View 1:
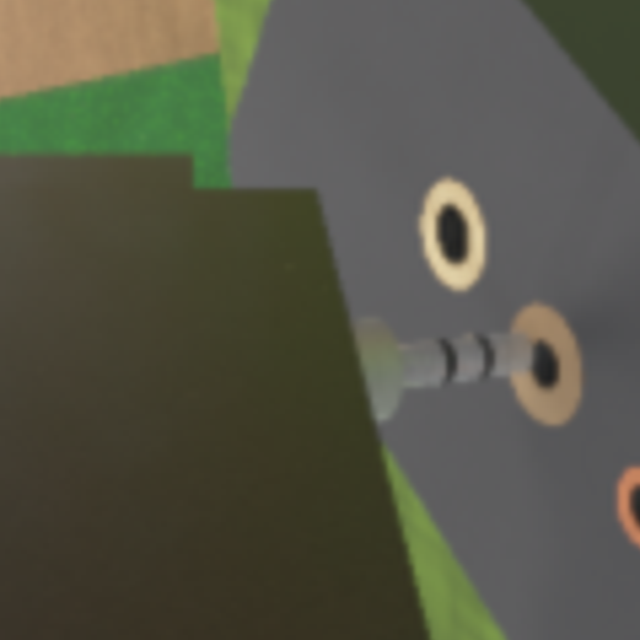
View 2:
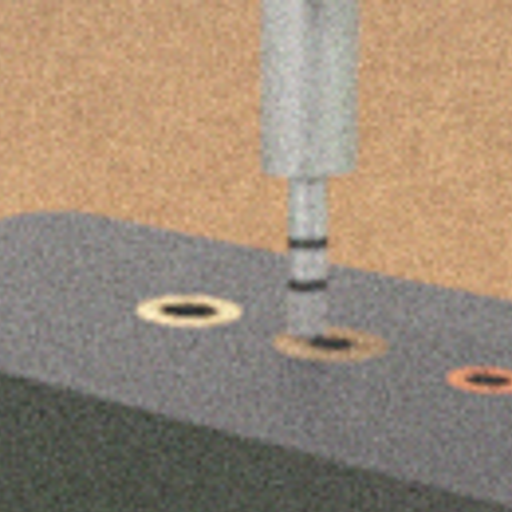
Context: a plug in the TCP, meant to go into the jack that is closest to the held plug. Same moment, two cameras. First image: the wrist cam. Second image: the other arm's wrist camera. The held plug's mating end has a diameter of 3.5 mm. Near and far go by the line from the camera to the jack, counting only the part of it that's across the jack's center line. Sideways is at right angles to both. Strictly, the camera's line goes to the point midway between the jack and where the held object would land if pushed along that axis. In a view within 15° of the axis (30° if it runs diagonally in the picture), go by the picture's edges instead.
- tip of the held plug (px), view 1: (526, 351)
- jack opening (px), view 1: (544, 365)
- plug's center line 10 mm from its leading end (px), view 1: (420, 364)
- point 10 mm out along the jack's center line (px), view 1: (441, 387)
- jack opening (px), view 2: (331, 344)
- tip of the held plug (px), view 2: (306, 337)
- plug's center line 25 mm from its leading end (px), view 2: (310, 27)
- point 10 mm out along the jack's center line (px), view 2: (338, 226)
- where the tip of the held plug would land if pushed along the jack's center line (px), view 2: (306, 340)
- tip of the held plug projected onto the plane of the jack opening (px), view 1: (528, 351)
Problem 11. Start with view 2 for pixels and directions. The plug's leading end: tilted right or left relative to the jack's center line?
right
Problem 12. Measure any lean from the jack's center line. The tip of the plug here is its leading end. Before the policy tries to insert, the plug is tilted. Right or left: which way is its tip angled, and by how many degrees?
Right, 3 degrees
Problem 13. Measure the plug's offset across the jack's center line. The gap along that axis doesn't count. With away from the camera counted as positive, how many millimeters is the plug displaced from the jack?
0.7 mm
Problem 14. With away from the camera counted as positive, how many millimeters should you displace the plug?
-0.7 mm
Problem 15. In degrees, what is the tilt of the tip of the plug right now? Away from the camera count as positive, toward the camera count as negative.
-4°
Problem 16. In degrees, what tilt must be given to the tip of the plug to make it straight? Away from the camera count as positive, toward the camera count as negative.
+4°
